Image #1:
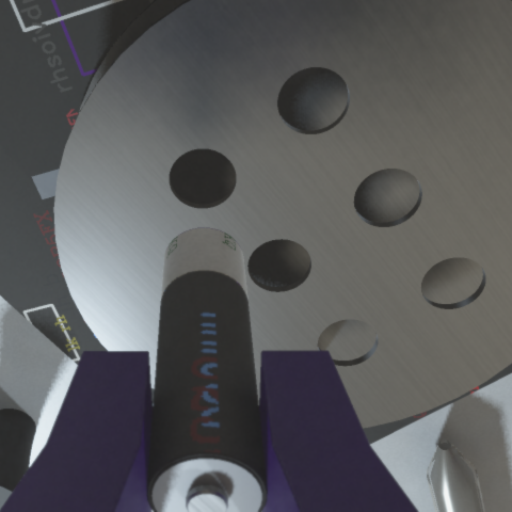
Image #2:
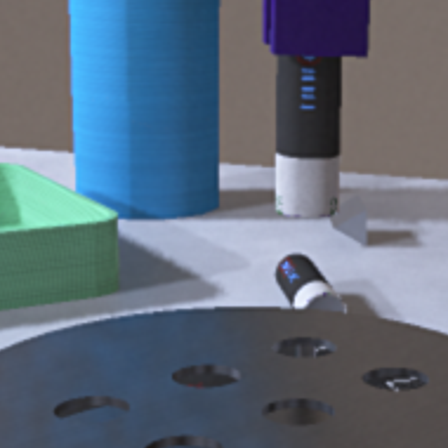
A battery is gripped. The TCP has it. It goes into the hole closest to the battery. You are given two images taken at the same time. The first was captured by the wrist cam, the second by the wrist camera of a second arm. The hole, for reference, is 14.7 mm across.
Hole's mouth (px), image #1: x=202, y=179
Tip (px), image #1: x=203, y=260
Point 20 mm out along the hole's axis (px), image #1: x=203, y=226
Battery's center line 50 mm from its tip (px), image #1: x=206, y=497
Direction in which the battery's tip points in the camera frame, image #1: [0.03, -0.47, 0.88]
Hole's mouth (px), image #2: x=304, y=347
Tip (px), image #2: x=307, y=212
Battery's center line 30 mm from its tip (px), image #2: x=309, y=78
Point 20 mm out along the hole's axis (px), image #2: x=305, y=264
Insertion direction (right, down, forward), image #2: [-0.04, 0.96, 0.27]
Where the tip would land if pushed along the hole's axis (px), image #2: x=305, y=347
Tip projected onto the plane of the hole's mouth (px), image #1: x=202, y=178
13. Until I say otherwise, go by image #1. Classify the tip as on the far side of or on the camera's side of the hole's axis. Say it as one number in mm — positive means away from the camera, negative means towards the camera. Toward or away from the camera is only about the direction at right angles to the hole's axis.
-0.2
